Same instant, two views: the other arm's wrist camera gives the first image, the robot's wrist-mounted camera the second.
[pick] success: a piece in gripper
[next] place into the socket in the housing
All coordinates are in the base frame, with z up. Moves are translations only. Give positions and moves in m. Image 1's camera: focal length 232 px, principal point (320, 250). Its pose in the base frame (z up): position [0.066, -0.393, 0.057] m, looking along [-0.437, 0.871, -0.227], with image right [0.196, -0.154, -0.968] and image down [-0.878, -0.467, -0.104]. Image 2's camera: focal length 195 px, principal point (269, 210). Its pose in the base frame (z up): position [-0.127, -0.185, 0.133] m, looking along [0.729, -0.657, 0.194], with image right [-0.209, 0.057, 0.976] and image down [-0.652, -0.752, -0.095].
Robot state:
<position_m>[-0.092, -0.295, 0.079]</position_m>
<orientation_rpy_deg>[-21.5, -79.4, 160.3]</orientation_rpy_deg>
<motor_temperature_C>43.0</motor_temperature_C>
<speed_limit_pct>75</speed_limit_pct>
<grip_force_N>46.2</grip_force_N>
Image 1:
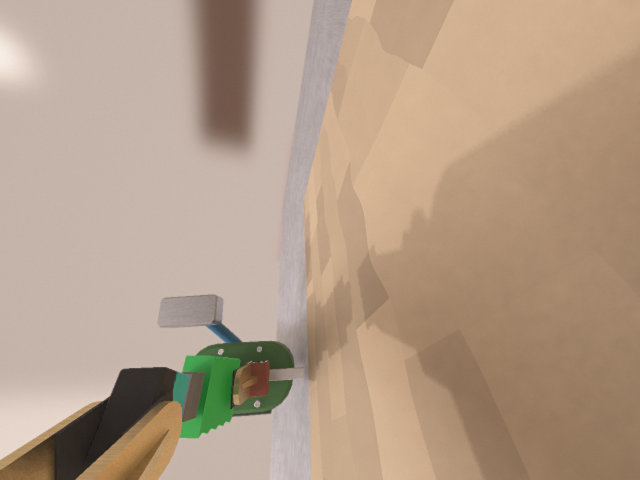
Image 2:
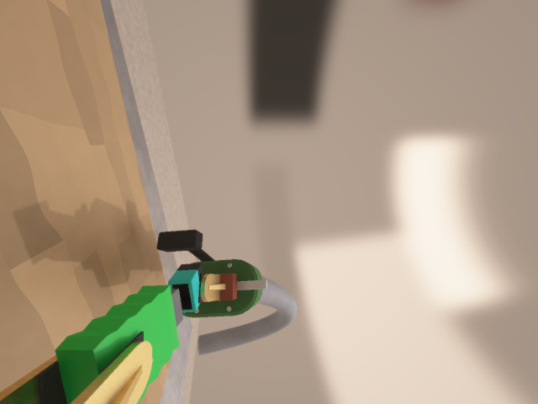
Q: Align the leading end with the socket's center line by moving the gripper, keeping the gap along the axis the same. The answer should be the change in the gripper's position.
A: [-0.003, -0.006, -0.001]
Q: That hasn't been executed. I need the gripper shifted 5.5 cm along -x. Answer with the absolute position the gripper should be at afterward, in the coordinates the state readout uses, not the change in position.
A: [-0.147, -0.295, 0.079]
